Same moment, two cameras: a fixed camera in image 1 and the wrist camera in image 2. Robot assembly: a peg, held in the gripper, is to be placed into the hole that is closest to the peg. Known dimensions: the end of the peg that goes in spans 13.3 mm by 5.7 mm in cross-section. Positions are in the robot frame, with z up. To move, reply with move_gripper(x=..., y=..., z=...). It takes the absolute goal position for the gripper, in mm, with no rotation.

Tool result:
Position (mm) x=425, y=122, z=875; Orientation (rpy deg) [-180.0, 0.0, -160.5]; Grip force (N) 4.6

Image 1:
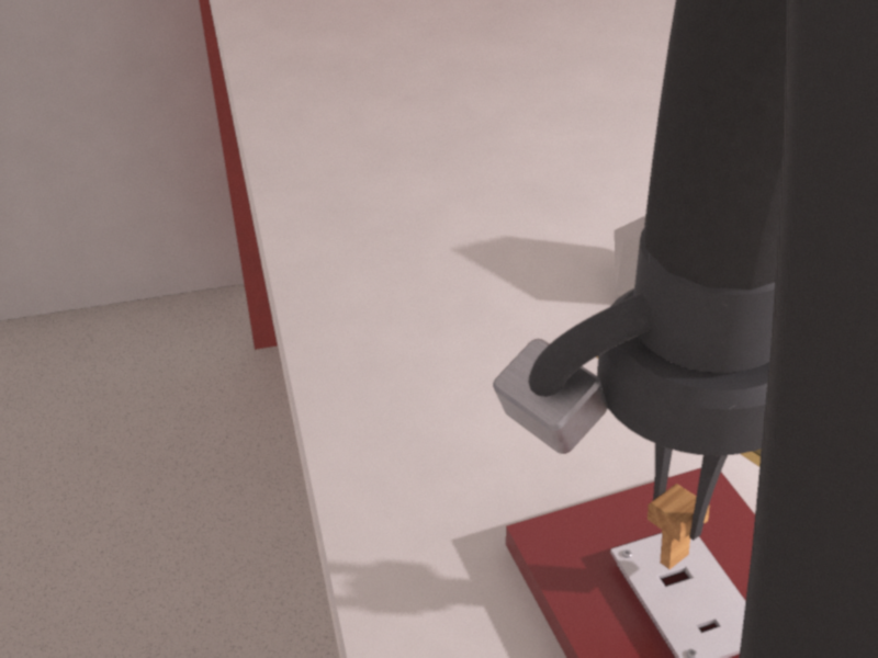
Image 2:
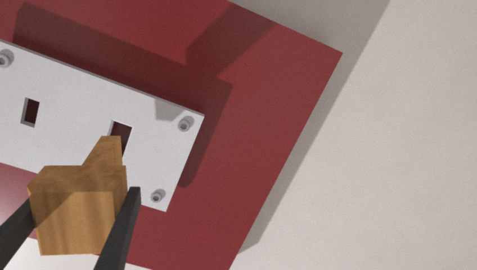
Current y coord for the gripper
122
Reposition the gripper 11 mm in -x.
move_gripper(x=414, y=122, z=875)
